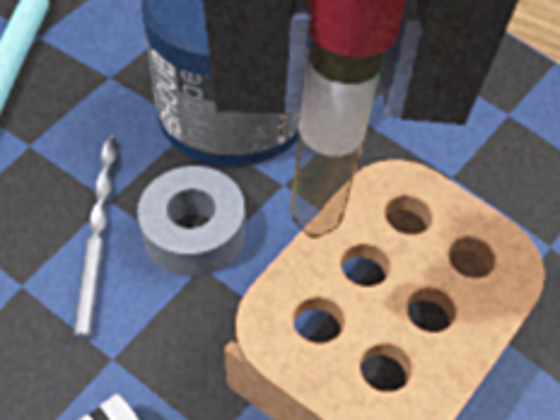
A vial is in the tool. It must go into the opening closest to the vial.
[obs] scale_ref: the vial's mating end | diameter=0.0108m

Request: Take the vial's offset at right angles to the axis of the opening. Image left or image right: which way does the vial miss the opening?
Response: Image left

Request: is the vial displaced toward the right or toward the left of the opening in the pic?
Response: toward the left

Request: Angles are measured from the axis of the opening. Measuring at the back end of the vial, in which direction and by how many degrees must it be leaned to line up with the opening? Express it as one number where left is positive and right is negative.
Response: +2°

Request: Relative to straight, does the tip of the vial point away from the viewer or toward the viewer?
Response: away
